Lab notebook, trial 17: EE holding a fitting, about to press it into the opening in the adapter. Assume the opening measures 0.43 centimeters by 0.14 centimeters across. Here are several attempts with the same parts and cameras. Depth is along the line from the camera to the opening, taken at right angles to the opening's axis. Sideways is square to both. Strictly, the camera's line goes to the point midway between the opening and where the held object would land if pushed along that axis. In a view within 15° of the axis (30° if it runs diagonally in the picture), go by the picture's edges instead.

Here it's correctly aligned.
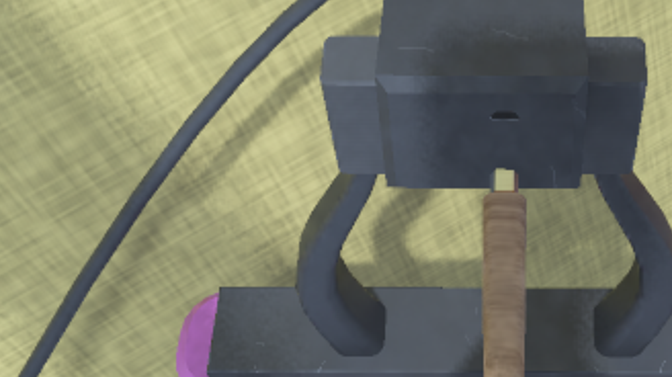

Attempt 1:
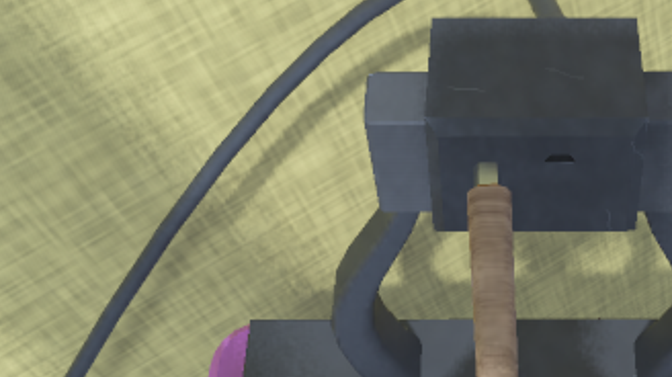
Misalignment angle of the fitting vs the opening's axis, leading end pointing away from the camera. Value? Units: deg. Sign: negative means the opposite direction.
-2
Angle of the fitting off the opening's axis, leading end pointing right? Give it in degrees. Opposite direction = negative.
-3
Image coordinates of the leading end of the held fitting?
(487, 164)

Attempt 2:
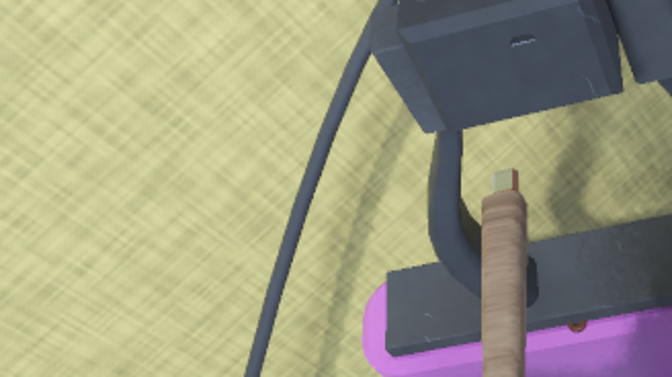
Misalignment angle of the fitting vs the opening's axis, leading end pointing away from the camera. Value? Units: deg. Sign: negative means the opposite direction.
0
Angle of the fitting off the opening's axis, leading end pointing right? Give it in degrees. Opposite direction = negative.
0
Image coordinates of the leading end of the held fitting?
(504, 172)

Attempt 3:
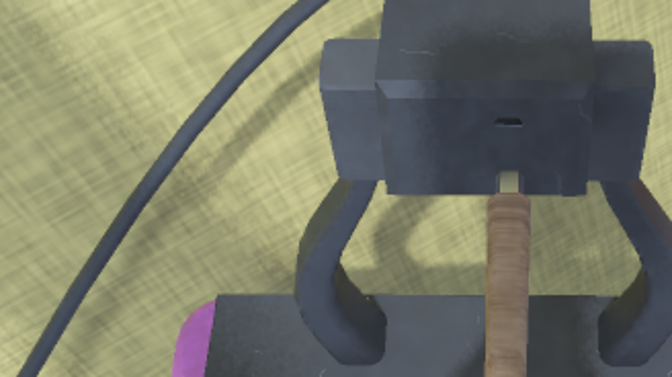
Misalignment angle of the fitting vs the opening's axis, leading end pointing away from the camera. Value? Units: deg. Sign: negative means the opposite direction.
0
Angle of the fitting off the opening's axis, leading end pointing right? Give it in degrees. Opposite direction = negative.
+1
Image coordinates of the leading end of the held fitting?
(509, 173)

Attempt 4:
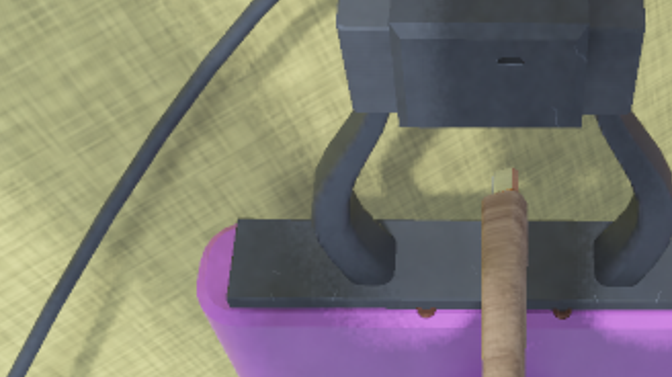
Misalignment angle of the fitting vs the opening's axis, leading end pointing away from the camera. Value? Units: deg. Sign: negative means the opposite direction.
+3
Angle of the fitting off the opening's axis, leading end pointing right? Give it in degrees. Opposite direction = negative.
0
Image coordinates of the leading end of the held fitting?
(504, 172)

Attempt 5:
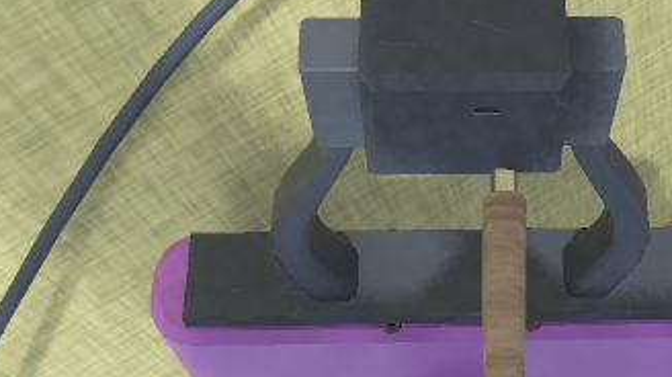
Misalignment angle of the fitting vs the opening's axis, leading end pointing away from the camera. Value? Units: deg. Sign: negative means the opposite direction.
+7
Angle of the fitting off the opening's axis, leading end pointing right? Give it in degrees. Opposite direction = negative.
+2
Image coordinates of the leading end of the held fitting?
(504, 172)

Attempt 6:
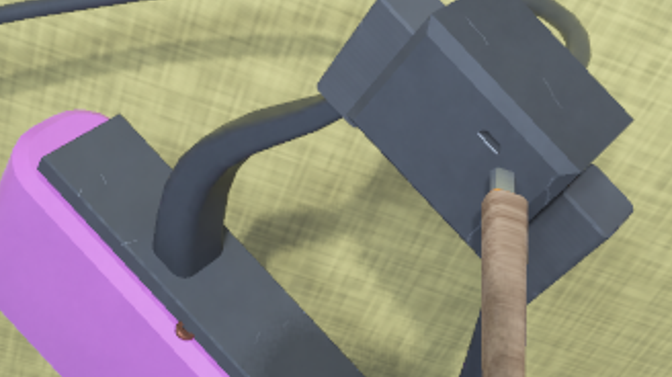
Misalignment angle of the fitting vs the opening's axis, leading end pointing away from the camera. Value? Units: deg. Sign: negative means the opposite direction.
+1
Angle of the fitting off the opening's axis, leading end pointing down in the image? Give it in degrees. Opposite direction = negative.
-33
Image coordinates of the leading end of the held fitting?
(504, 172)

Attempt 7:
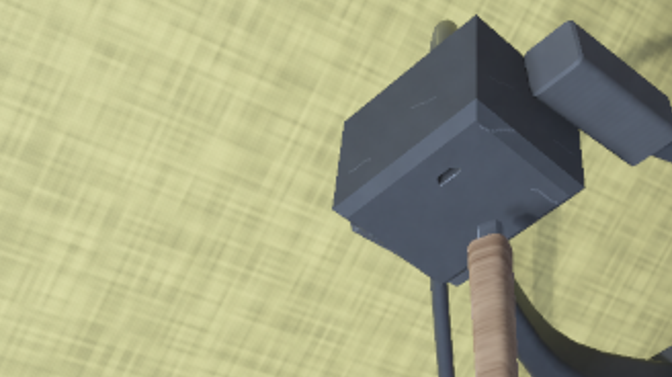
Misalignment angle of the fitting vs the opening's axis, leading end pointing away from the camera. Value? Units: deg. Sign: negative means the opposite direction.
+7
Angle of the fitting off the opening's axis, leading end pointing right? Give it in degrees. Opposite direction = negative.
-1
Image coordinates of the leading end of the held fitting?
(488, 224)
